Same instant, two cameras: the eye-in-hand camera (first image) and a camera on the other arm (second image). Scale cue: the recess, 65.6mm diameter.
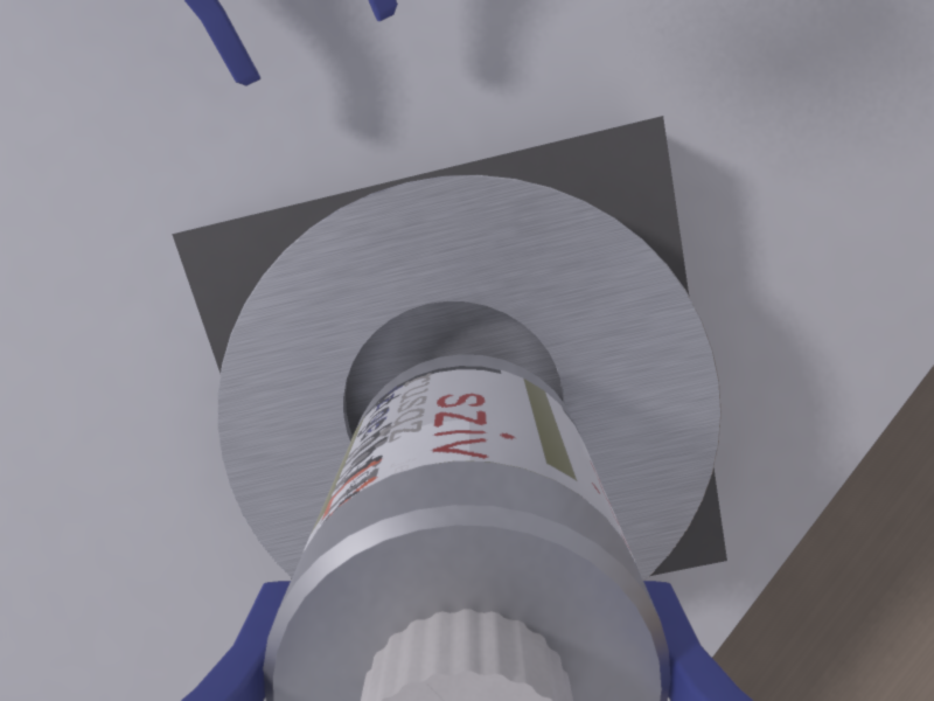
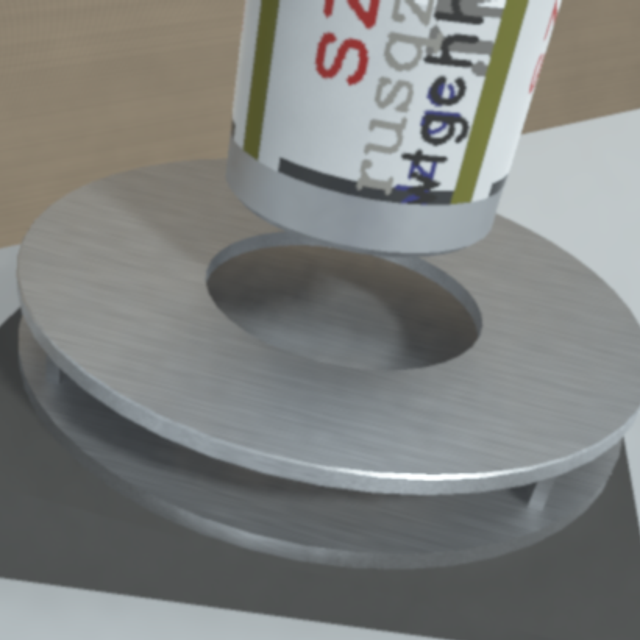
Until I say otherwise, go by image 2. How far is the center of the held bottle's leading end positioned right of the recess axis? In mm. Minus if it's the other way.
-1
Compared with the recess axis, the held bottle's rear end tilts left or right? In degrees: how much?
0°
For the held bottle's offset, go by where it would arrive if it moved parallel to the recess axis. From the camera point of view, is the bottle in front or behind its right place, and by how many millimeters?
Behind, 9 mm
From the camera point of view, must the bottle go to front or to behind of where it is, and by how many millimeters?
To front, 9 mm
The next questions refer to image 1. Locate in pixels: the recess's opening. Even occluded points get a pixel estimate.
(453, 410)
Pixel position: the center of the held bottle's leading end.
(467, 462)
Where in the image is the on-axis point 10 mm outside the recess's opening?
(453, 422)
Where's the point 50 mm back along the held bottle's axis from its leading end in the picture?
(467, 571)
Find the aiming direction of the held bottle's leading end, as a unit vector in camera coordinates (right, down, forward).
[0.00, -0.26, 0.96]
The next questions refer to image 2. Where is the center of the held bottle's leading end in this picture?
(358, 199)
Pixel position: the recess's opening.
(345, 292)
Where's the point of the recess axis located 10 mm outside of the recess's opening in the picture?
(353, 253)
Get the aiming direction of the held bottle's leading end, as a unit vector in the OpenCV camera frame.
[-0.15, 0.81, 0.56]
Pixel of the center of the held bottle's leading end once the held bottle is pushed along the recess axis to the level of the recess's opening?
(342, 275)
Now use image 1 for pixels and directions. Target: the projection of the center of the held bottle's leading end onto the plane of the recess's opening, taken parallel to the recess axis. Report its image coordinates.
(467, 434)
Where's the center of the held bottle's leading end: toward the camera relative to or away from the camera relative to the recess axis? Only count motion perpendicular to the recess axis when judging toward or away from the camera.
Away
